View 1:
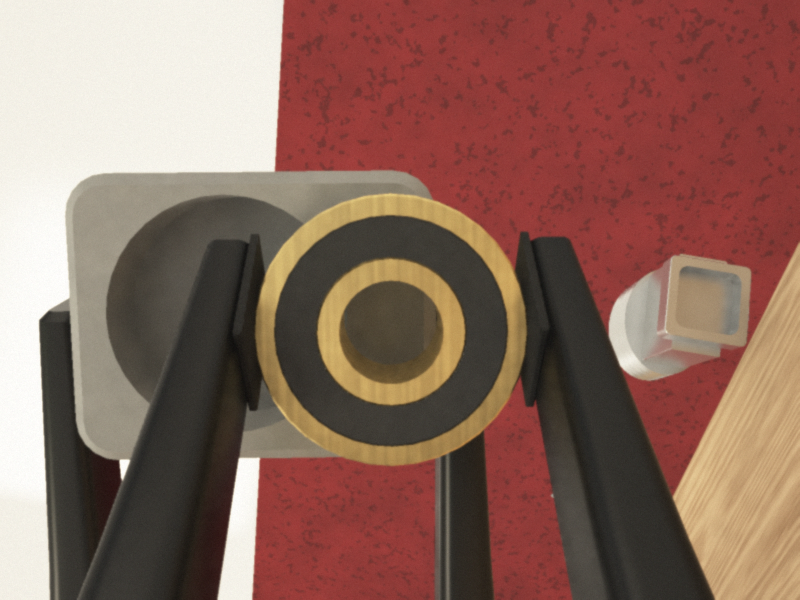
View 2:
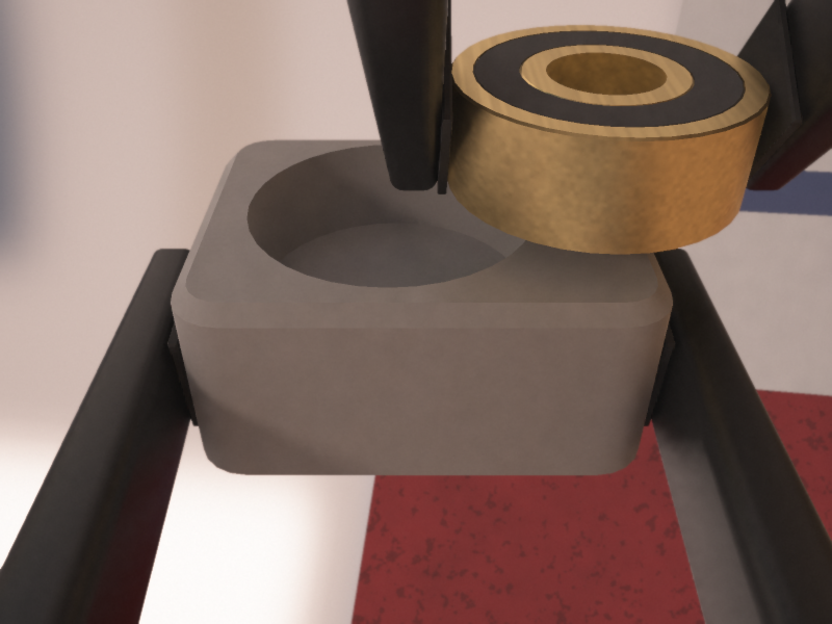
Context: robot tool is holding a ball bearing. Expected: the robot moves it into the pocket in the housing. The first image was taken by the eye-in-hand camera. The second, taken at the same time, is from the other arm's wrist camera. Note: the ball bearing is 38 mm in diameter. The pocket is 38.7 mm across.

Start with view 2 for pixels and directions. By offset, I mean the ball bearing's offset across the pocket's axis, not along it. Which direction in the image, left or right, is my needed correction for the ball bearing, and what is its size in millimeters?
Left, 26 mm

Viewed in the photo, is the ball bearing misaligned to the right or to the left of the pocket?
Right
